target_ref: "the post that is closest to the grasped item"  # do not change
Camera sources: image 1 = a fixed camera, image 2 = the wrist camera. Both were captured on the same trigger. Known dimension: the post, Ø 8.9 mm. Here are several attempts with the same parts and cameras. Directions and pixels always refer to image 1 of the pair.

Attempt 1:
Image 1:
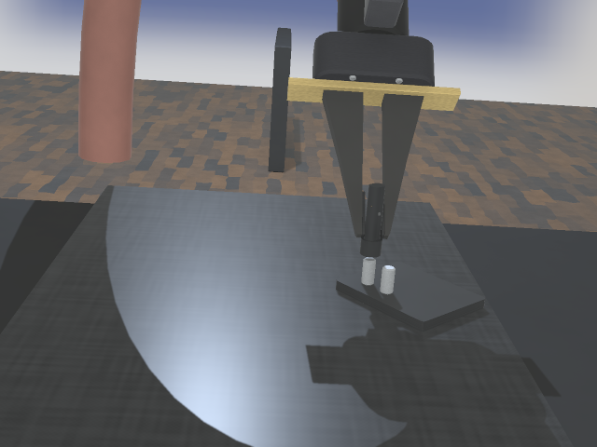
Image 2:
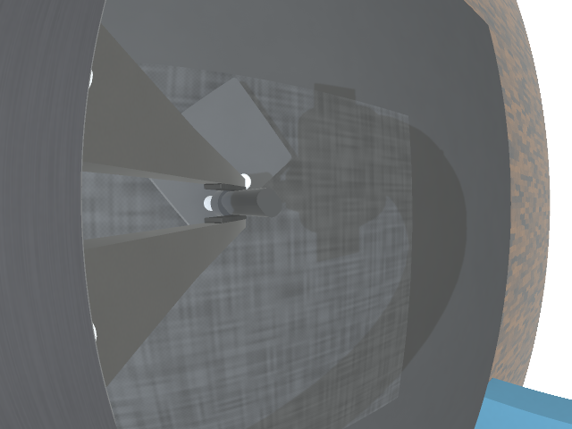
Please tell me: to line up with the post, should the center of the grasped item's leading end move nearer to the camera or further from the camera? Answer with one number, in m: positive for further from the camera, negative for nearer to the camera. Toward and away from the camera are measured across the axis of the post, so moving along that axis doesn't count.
-0.0001

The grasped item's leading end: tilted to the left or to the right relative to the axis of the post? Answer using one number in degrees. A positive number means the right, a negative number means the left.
0

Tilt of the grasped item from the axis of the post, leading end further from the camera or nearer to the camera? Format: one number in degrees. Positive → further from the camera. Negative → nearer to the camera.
0
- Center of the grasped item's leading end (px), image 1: (370, 253)
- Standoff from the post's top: 0.0038 m

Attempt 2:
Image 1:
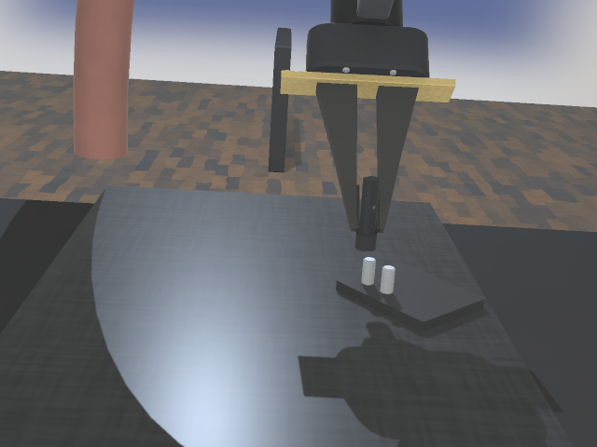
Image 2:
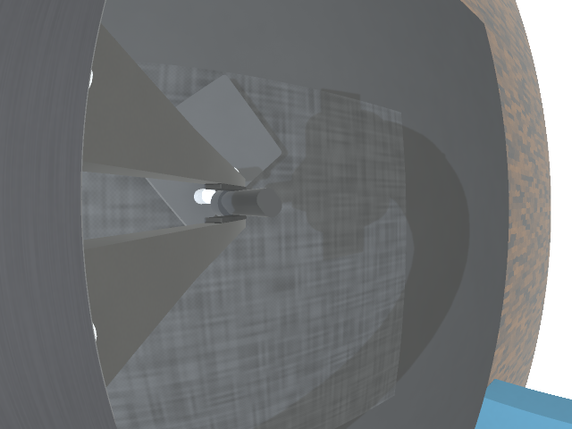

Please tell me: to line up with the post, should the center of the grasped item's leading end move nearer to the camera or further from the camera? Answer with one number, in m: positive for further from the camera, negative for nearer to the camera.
0.0050

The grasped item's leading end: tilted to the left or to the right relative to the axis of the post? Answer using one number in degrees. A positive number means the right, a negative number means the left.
0

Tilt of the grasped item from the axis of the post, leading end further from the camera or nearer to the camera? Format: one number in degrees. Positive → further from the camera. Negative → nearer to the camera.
0
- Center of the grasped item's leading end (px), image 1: (365, 247)
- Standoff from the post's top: 0.0097 m

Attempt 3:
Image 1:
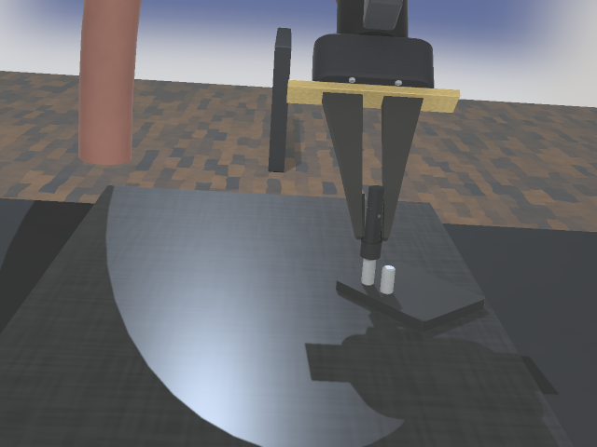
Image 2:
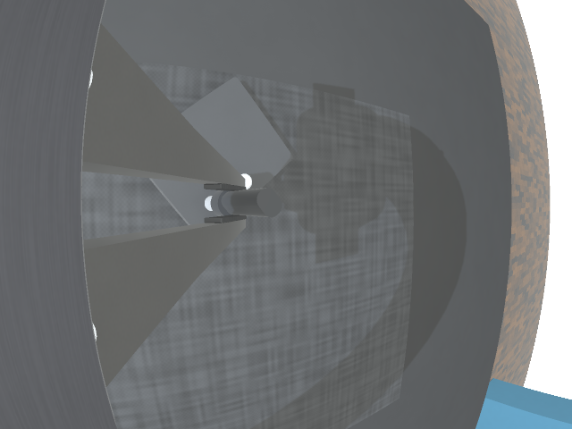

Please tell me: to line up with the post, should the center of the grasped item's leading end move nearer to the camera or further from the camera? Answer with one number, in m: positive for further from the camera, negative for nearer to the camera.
0.0000

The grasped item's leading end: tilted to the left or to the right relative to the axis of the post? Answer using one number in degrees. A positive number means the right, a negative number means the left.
0

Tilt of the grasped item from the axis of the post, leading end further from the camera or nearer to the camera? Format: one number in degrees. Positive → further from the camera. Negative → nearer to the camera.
0
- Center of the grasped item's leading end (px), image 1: (370, 256)
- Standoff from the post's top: 0.0022 m
